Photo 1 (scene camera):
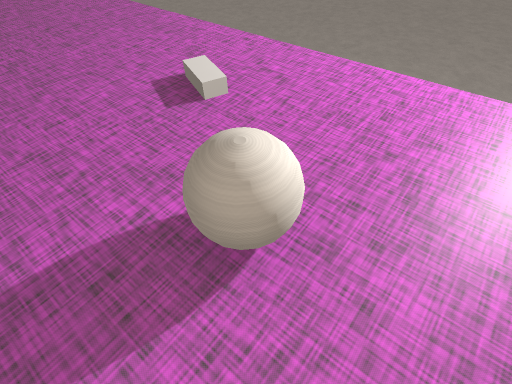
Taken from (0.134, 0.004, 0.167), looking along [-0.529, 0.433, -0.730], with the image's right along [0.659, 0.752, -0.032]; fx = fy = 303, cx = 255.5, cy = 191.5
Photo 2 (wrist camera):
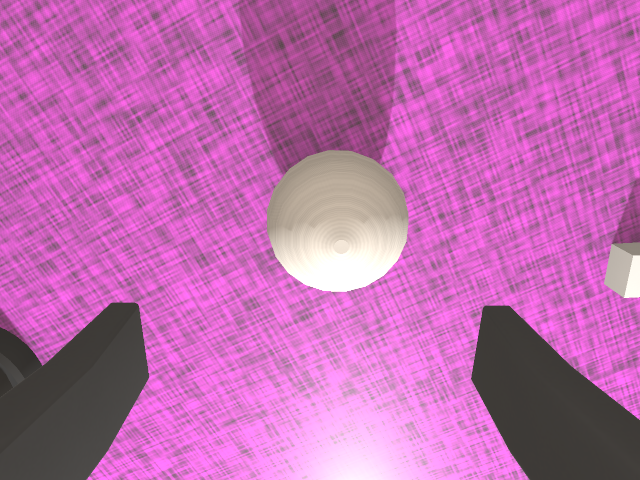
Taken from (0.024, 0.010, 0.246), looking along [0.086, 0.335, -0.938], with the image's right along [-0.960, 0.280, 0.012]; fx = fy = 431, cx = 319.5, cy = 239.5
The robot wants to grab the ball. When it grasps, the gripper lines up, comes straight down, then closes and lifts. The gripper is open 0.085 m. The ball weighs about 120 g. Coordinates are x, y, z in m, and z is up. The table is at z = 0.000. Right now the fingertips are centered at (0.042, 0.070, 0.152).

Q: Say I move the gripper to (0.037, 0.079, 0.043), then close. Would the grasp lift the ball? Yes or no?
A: Yes
